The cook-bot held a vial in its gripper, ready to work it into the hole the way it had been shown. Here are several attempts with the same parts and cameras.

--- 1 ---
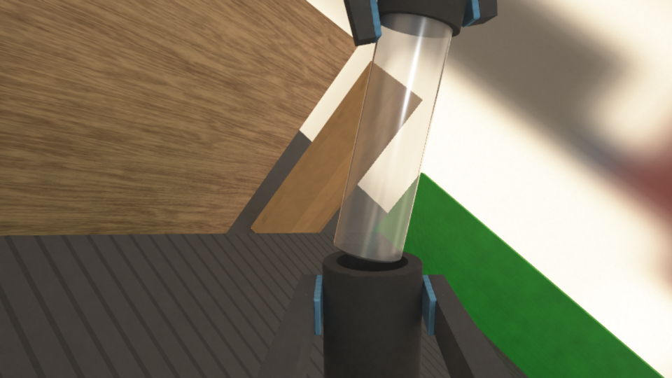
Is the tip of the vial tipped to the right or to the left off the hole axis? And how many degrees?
Left, 12°
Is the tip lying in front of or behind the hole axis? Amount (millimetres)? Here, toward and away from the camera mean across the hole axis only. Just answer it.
Behind, 1.9 mm
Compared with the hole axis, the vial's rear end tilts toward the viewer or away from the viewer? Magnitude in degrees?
Away, 2°
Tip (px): x=366, y=252
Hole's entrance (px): x=372, y=260
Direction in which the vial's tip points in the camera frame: [-0.20, 0.97, 0.11]

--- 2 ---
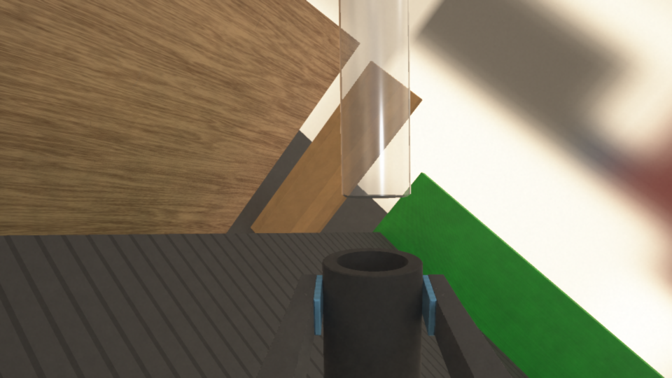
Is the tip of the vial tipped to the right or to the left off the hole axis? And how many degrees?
Right, 1°
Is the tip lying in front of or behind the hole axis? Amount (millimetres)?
Behind, 4.5 mm
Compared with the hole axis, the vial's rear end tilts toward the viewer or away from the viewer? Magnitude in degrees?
Away, 5°
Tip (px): x=376, y=196
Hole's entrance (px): x=372, y=260
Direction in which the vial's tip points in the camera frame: [0.02, 1.00, 0.05]

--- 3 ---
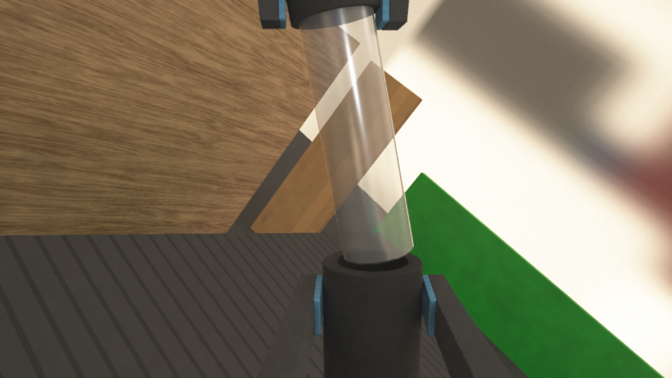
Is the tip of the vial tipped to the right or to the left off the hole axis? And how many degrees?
Right, 10°
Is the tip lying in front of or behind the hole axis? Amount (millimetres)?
In front, 2.0 mm
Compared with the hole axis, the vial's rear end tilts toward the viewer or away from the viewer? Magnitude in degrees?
Toward, 2°
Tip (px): x=378, y=253
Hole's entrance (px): x=372, y=260
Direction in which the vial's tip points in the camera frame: [0.19, 0.97, 0.15]

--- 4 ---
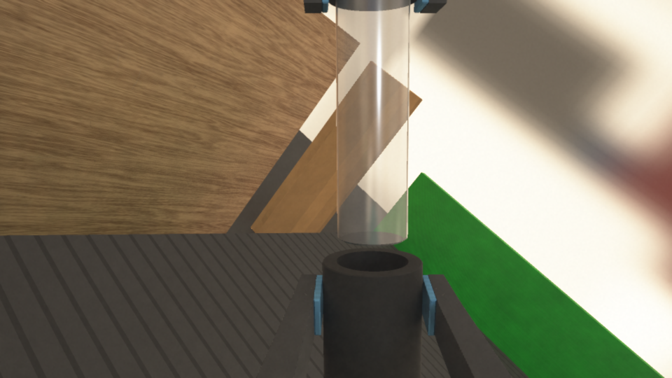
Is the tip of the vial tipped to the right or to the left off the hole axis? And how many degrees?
0°
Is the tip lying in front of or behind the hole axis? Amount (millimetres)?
0.0 mm
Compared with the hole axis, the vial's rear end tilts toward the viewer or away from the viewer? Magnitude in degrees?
0°
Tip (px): x=372, y=238
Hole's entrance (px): x=372, y=260
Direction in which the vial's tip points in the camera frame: [0.01, 0.99, 0.13]

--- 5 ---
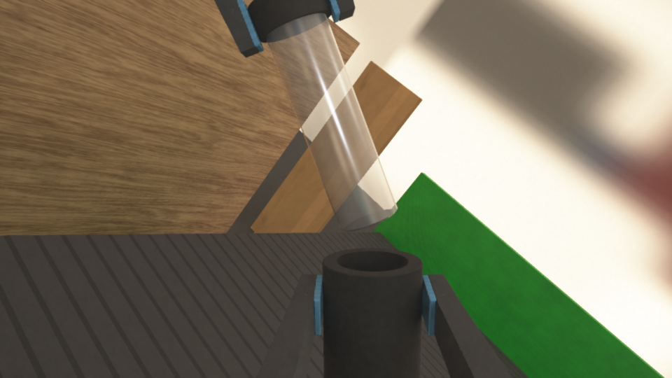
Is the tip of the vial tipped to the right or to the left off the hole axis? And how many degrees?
Right, 20°
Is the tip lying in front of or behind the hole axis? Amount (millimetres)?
Behind, 27.1 mm
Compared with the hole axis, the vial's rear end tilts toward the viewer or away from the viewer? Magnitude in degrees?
Toward, 2°
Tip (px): x=369, y=219
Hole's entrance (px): x=372, y=260
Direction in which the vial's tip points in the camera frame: [0.36, 0.92, 0.13]
